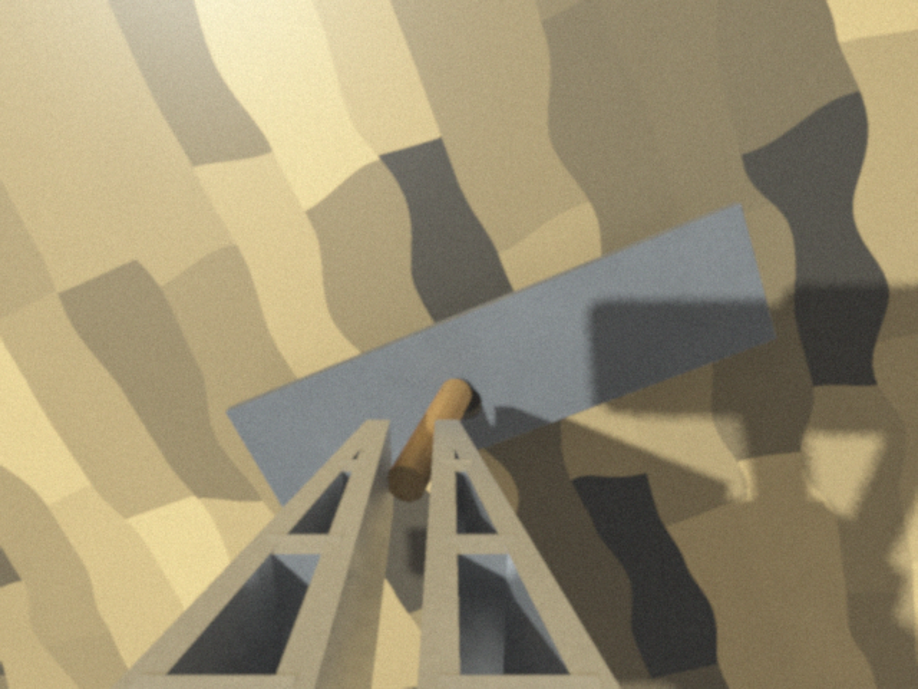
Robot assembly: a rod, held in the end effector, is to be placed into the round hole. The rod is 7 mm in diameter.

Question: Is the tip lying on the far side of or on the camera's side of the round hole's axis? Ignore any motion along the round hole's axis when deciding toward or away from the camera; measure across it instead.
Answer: camera's side

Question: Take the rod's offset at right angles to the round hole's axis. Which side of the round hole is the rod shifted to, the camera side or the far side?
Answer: The camera side, 3.6 mm.

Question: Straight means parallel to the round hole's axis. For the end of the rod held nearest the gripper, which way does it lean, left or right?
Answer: left

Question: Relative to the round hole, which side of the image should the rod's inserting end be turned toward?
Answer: Left

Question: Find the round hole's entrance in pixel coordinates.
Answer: [464, 403]

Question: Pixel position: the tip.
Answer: [455, 393]

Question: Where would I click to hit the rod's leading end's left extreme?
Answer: [440, 392]

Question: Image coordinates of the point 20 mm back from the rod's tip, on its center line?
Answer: [431, 436]

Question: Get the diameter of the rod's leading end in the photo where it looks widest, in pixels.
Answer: 31

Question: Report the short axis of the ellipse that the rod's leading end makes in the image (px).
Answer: 27

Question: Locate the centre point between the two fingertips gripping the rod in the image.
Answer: [413, 464]

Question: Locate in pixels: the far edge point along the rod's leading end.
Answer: [456, 407]

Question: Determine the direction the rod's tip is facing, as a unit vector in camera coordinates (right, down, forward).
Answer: [0.24, -0.33, 0.91]

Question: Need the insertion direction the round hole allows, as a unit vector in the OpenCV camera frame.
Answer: [0.00, -0.32, 0.95]

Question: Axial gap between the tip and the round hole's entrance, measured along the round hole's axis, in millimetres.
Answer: 2.0 mm

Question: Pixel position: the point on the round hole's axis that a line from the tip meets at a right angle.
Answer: [465, 407]

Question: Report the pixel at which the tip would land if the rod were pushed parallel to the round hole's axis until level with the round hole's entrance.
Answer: [455, 389]
